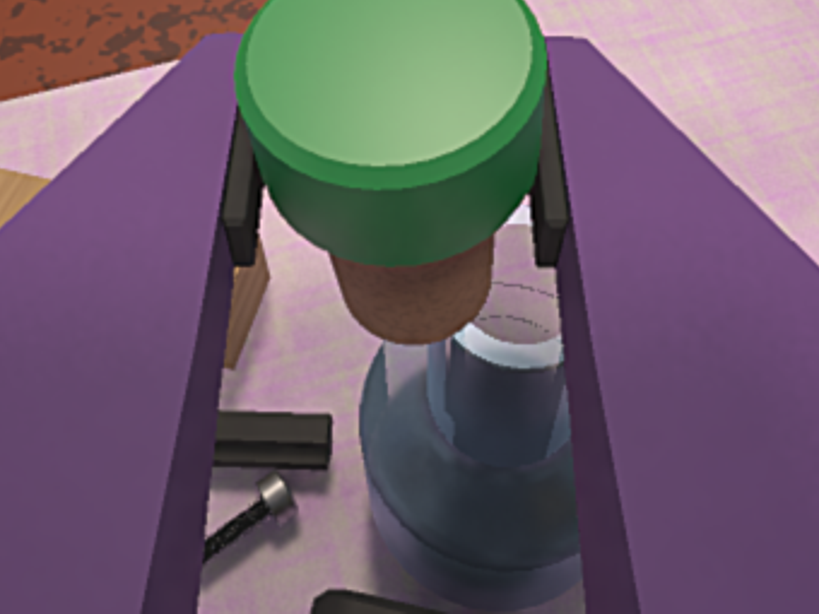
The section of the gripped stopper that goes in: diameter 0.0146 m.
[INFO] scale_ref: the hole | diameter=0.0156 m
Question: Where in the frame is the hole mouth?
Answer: (520, 281)

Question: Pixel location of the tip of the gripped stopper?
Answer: (415, 272)

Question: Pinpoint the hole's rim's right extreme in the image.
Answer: (587, 287)

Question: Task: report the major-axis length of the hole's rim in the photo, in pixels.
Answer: 135 px

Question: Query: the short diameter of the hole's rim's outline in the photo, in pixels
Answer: 119 px

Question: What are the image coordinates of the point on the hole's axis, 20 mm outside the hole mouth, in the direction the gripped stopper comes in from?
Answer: (533, 185)

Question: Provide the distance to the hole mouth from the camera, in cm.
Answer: 11.5 cm

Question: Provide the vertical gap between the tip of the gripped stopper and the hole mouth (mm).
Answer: 24.2 mm

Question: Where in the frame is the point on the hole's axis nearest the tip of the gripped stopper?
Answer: (537, 161)

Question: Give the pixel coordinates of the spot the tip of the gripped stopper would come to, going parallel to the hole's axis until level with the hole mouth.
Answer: (418, 381)

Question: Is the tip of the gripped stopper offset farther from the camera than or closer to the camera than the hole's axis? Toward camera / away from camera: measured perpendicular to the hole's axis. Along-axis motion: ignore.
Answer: Closer

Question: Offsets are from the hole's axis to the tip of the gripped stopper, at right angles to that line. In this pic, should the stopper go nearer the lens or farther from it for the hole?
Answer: Farther

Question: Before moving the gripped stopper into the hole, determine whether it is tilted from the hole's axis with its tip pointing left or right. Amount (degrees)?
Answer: Right, 2°

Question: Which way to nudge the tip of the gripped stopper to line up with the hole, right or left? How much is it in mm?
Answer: Right, 10.6 mm
